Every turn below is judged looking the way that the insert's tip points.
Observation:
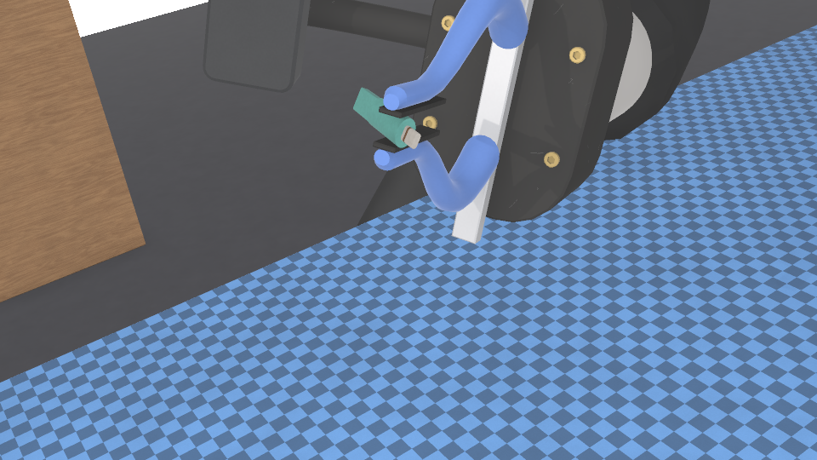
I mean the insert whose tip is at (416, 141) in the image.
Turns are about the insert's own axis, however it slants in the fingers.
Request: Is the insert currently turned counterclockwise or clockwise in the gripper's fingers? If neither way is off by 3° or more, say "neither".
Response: counterclockwise
